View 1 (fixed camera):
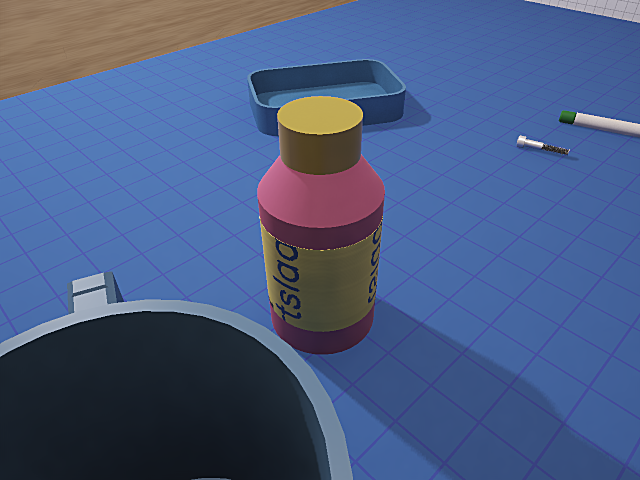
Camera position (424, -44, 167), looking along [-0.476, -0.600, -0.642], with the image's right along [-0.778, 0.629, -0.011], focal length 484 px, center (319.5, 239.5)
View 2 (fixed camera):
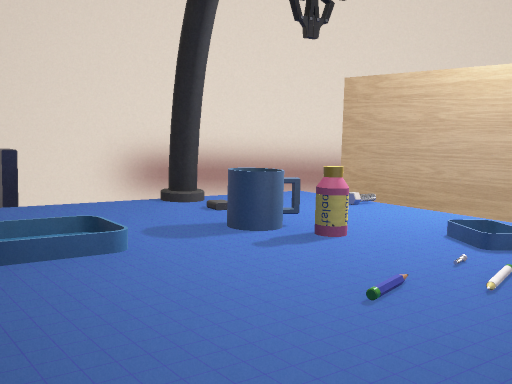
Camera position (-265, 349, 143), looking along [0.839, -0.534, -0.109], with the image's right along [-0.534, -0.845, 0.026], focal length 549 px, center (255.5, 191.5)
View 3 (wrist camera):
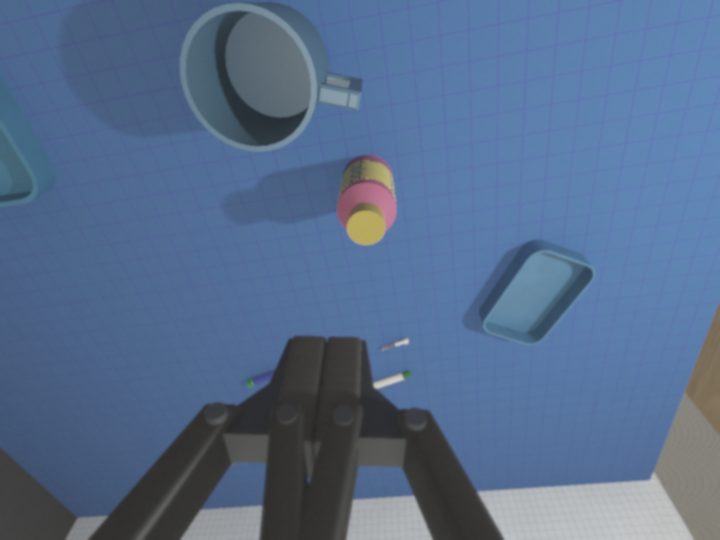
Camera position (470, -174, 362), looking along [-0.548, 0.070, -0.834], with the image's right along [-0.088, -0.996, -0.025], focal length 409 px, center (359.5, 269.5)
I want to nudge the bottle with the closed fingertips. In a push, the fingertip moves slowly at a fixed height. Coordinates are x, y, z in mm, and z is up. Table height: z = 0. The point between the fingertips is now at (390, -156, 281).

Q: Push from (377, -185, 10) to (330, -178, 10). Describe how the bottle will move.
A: It slides along, and stays upright.
